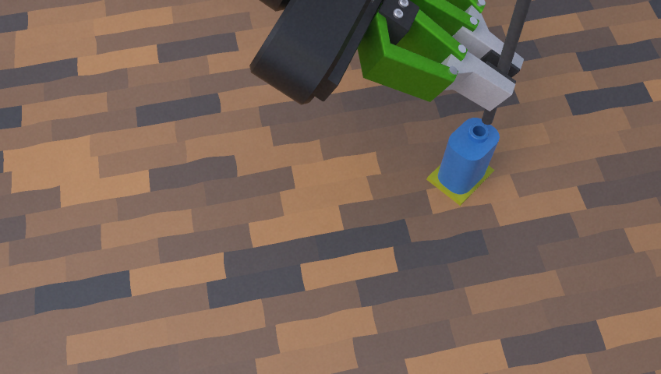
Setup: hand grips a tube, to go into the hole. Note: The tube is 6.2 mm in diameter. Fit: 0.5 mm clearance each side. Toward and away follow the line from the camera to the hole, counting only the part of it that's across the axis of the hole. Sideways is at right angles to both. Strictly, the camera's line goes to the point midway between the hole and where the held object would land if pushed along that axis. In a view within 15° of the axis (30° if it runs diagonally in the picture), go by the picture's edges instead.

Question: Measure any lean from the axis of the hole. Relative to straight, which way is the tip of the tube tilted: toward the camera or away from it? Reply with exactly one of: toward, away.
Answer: away
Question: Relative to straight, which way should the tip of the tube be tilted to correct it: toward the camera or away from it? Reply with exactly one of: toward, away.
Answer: toward
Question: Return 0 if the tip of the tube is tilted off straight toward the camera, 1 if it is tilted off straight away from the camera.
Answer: 1
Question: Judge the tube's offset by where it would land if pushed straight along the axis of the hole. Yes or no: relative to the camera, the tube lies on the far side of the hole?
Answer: Yes
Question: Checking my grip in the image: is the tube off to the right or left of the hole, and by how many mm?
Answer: Right, 2.0 mm
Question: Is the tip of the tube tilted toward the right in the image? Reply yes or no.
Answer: yes
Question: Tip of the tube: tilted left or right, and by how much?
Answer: Right by 2.3°
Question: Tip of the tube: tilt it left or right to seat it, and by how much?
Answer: Left by 2.3°
